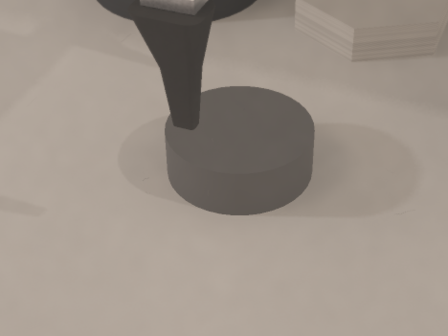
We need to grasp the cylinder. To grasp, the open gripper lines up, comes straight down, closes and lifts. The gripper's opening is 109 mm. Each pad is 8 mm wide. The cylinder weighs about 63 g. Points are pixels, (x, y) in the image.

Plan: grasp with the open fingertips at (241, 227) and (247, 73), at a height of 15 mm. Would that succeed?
Yes
